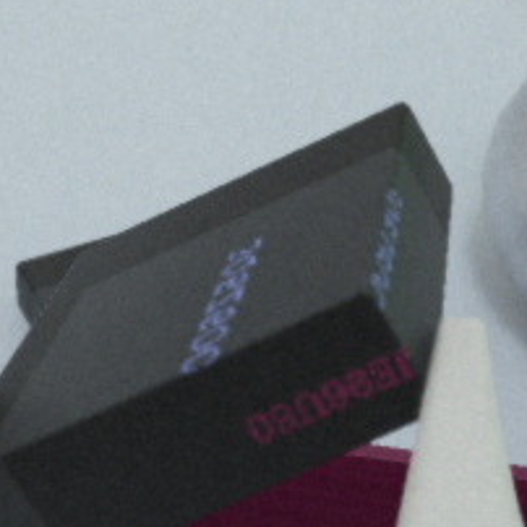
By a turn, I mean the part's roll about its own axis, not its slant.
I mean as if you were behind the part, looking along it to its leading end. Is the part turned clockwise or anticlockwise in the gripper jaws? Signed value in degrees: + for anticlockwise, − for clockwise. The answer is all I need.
26

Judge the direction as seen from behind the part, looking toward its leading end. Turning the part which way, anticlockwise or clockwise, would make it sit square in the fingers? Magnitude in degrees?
Clockwise, 26 degrees
